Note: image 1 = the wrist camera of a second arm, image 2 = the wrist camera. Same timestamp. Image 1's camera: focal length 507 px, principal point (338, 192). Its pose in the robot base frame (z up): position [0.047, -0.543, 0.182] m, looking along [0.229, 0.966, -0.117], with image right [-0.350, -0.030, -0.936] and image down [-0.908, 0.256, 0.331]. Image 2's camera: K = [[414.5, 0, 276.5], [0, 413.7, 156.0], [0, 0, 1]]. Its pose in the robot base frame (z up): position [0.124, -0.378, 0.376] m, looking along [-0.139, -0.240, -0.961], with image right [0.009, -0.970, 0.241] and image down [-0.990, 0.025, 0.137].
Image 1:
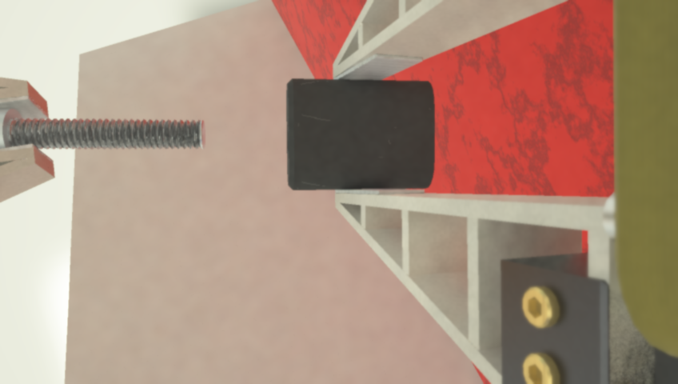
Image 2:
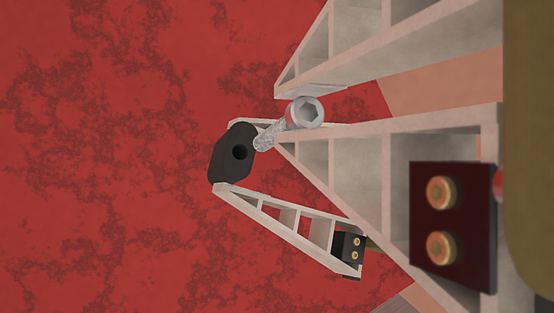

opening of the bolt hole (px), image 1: (287, 138)
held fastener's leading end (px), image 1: (204, 134)
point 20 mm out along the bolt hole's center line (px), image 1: (214, 138)
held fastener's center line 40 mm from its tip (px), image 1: (41, 133)
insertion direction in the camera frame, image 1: [0.99, -0.01, 0.14]
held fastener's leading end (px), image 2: (260, 143)
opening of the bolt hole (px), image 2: (240, 151)
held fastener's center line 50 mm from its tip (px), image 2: (305, 114)
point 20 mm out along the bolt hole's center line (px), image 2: (251, 143)
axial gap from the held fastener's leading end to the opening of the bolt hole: 22.2 mm
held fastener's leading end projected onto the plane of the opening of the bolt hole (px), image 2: (247, 152)
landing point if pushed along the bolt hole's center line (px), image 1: (288, 134)
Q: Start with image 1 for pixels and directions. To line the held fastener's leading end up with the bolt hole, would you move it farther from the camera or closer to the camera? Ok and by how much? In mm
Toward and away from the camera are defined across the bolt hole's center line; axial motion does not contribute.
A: farther, 3.8 mm
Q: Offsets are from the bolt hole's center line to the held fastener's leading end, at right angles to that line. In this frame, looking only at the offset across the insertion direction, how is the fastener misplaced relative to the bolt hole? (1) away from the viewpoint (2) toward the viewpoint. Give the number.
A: 2
